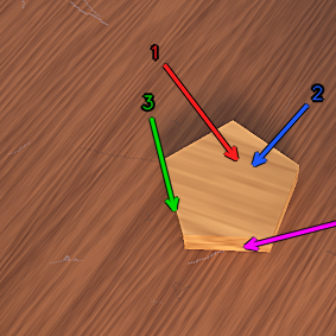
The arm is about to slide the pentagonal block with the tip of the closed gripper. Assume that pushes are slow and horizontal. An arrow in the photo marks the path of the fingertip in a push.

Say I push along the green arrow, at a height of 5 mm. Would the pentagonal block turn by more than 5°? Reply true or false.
true
